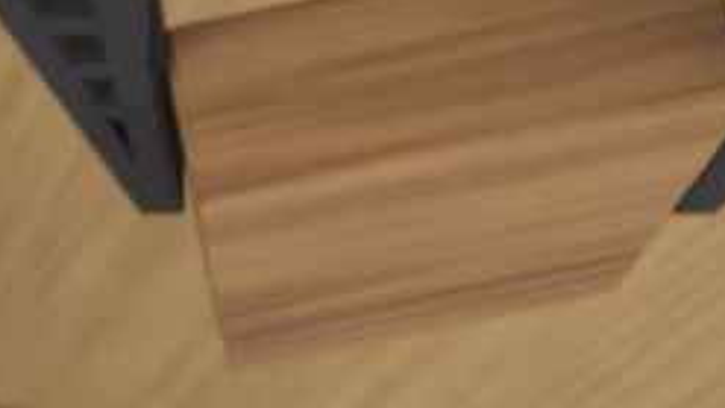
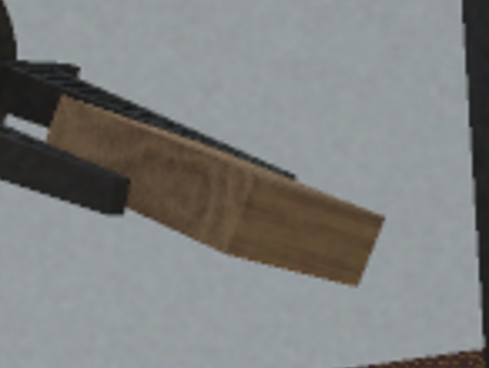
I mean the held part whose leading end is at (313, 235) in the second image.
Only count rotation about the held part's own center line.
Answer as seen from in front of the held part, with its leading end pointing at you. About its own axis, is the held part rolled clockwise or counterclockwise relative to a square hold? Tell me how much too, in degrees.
12.5 degrees clockwise

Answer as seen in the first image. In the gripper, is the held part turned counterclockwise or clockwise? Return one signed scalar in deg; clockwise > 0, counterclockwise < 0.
-12.5

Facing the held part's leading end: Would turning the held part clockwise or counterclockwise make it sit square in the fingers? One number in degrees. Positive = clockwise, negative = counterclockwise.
-12.5

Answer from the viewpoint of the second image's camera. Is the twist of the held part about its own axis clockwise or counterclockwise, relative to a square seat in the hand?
clockwise
